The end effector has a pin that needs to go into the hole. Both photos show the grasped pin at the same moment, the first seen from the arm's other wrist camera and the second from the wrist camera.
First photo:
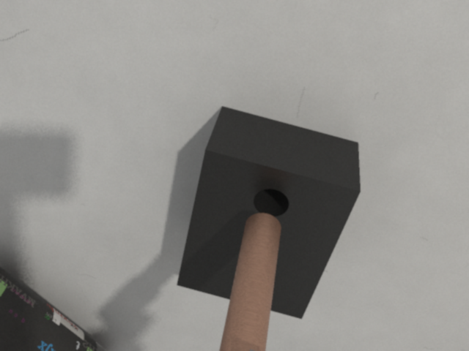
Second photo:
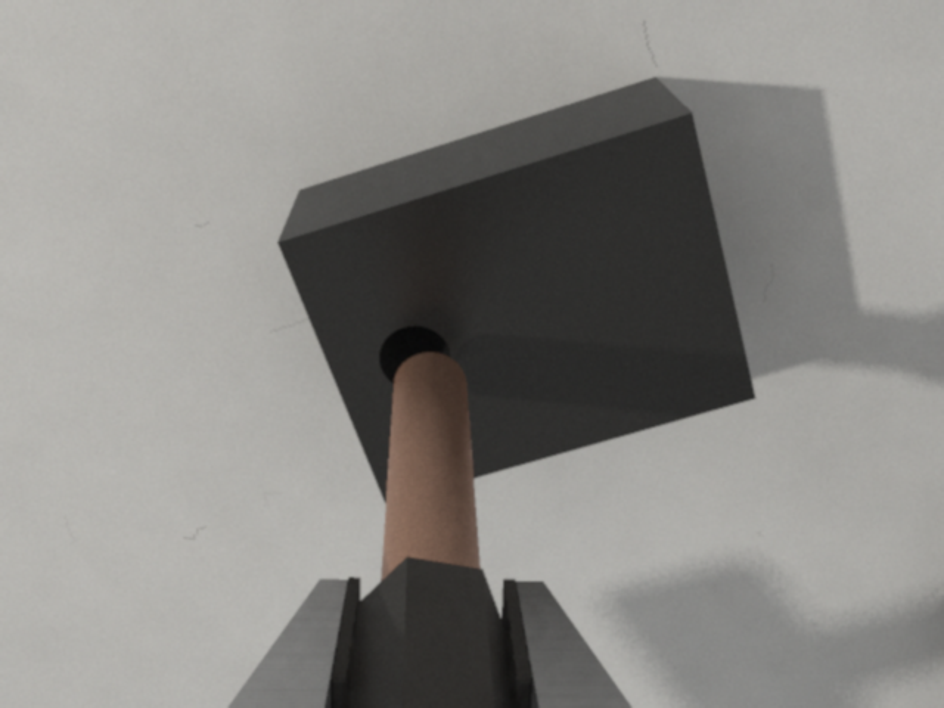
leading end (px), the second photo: (430, 385)
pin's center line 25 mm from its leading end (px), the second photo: (430, 467)
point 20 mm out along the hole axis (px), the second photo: (412, 417)
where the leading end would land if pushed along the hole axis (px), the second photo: (430, 359)
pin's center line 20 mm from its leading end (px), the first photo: (255, 273)
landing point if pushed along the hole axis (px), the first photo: (266, 207)
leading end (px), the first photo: (263, 226)
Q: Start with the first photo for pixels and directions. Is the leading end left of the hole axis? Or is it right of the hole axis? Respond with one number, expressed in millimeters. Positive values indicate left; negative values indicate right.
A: 1.2
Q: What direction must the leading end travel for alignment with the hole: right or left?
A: right
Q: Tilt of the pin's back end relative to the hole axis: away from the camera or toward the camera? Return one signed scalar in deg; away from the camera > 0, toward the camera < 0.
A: 1
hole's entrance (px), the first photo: (271, 203)
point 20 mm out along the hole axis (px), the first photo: (263, 244)
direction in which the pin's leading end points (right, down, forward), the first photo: [0.15, -0.59, 0.79]
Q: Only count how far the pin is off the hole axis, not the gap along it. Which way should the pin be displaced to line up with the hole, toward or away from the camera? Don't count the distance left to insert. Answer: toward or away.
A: toward
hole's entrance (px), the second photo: (414, 358)
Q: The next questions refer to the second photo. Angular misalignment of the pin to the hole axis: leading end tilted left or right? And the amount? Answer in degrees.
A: 0°
